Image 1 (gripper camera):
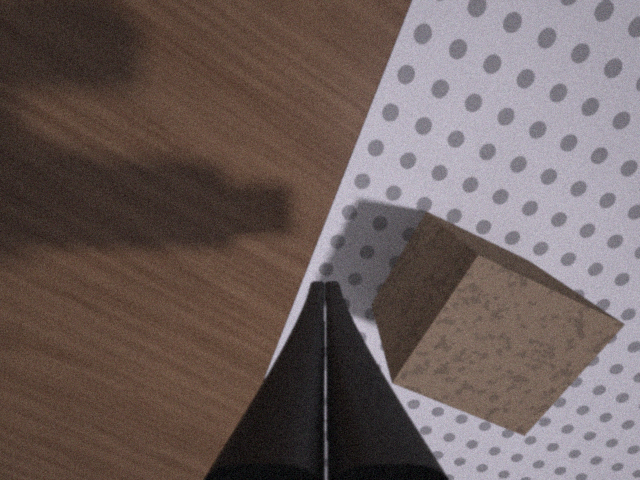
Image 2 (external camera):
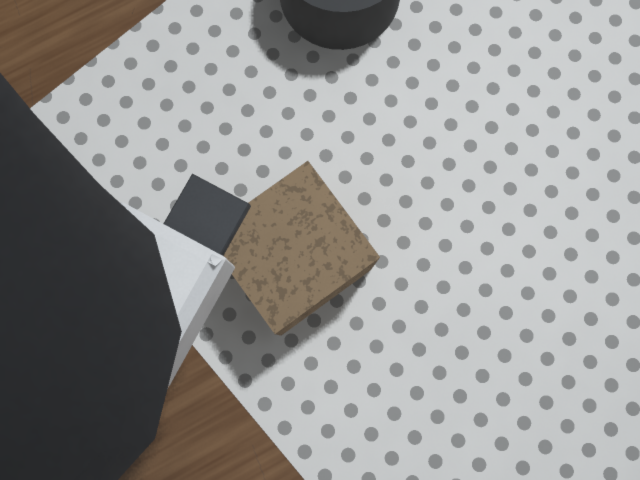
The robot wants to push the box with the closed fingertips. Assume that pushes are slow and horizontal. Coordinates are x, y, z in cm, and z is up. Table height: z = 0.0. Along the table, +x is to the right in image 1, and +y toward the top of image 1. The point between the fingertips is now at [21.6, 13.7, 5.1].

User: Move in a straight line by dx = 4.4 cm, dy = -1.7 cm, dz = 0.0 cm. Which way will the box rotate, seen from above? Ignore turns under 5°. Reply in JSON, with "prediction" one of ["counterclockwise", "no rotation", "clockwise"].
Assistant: {"prediction": "no rotation"}

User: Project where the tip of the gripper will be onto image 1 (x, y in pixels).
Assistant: [443, 326]

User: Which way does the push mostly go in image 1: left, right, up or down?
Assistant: right

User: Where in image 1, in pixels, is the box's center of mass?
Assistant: [470, 312]

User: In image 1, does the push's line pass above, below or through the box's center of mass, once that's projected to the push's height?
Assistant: Through it
